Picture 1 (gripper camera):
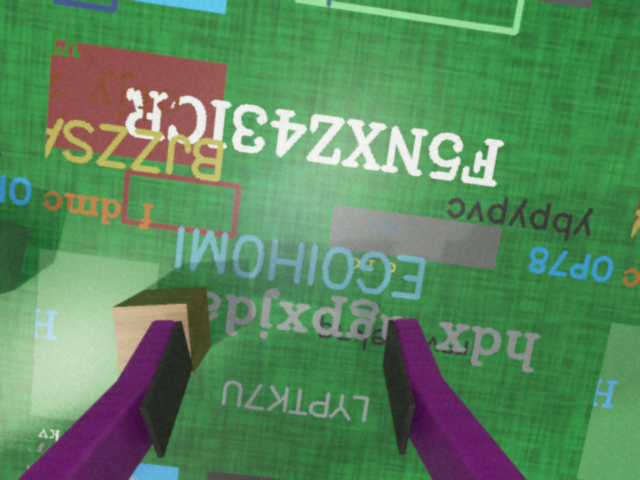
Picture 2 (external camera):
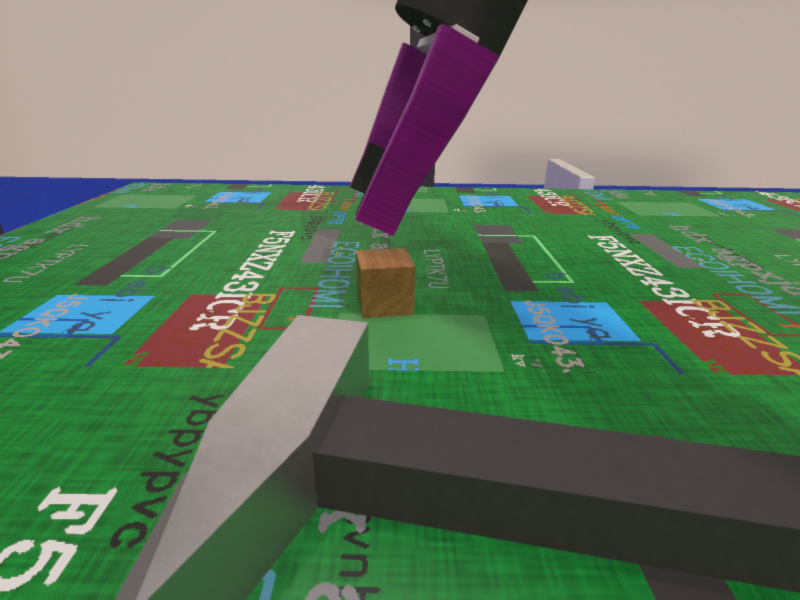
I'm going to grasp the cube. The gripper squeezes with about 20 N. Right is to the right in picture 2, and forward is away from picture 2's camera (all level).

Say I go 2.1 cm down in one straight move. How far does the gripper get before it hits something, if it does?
About 1.0 cm
